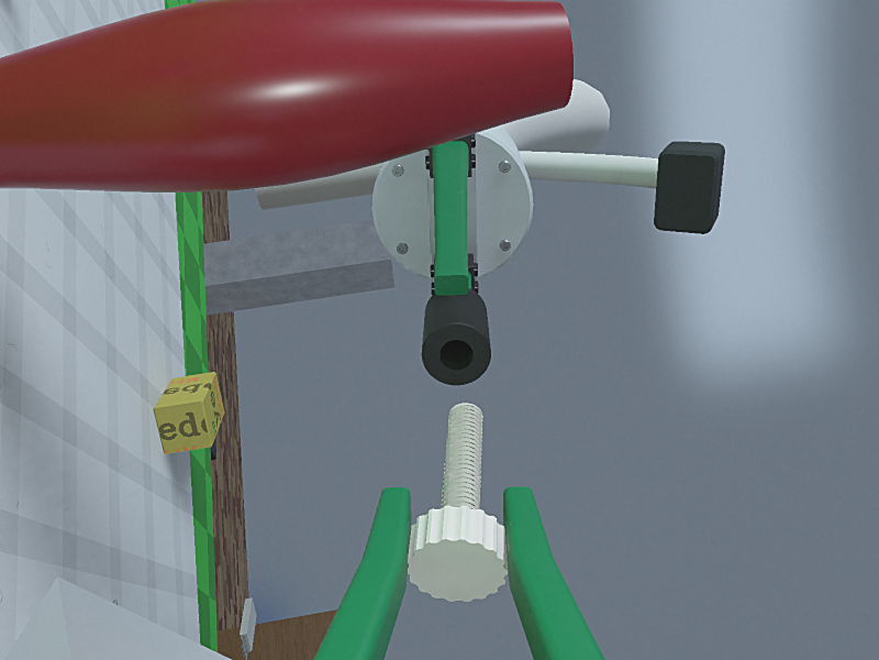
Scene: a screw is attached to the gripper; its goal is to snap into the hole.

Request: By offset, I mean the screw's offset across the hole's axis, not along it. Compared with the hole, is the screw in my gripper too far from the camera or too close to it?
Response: It's too far from the camera.

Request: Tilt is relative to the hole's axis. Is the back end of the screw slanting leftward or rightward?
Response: It slants leftward.

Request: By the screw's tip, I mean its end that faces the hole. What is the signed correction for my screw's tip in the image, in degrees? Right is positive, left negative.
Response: -3°

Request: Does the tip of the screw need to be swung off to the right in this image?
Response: No.

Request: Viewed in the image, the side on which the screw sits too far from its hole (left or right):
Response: Right

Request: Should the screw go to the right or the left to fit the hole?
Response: It should go to the left.

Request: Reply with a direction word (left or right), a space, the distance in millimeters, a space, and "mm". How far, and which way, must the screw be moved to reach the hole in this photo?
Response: left 2.0 mm

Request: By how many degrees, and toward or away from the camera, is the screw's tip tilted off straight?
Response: 13 degrees, toward the camera.

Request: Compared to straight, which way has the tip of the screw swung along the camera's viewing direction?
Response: Toward the camera
